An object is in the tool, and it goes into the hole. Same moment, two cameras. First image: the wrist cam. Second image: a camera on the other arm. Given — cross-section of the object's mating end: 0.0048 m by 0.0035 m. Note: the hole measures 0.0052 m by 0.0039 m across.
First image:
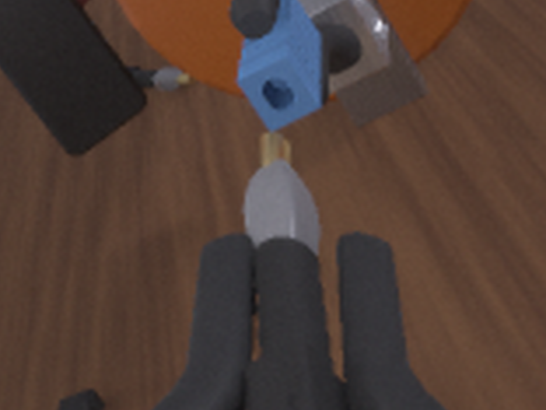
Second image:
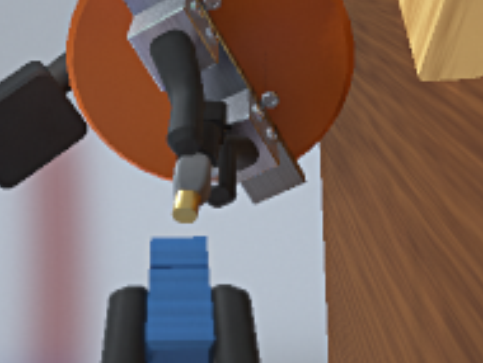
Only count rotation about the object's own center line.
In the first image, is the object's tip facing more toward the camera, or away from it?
Away
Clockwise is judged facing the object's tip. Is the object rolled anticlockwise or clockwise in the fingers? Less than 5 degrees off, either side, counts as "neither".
Clockwise
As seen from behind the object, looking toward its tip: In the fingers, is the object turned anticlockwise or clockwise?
Anticlockwise
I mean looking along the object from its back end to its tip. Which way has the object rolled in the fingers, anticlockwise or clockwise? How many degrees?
Anticlockwise, 31 degrees
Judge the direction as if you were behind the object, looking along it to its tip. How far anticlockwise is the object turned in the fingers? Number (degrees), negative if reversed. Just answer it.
+31
